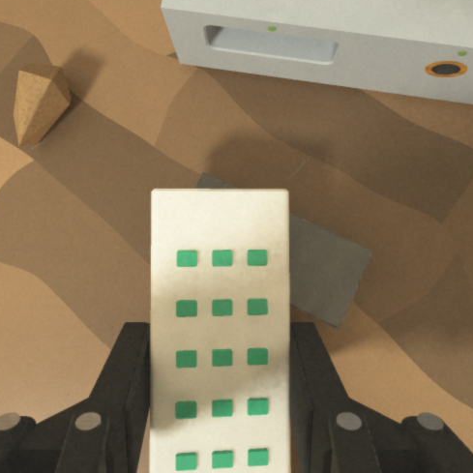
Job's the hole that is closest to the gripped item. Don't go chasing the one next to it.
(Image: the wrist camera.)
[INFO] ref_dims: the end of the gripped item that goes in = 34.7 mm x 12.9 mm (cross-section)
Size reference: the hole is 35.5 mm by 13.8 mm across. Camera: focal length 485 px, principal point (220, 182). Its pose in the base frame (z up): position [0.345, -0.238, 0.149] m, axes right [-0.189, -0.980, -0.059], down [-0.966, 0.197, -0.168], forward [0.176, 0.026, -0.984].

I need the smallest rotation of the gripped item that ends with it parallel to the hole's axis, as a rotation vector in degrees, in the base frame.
[2, 6, -9]
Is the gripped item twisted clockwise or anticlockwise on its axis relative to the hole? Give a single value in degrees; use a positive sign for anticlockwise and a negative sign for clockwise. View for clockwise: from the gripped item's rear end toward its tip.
-10.6
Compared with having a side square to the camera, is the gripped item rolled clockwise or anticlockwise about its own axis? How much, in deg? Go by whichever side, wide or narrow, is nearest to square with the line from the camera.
clockwise, 6.5°
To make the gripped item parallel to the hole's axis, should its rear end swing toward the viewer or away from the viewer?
toward
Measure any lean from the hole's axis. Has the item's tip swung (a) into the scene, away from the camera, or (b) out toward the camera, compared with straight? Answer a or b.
b
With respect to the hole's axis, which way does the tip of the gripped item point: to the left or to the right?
left
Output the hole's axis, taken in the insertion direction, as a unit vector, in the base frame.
[0.94, -0.35, 0.00]
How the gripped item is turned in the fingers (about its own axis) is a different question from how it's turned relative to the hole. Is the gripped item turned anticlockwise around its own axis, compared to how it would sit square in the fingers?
no
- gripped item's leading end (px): (219, 189)
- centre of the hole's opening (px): (270, 45)
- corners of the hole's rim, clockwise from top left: (204, 25), (339, 43), (331, 64), (208, 48)
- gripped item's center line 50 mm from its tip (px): (219, 385)
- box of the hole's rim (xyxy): [204, 25, 339, 64]
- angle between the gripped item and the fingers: 72.2°
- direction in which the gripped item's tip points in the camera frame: [0.00, -1.00, 0.05]
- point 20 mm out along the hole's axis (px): (258, 115)
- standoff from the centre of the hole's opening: 4.18 cm
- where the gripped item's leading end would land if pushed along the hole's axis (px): (245, 40)
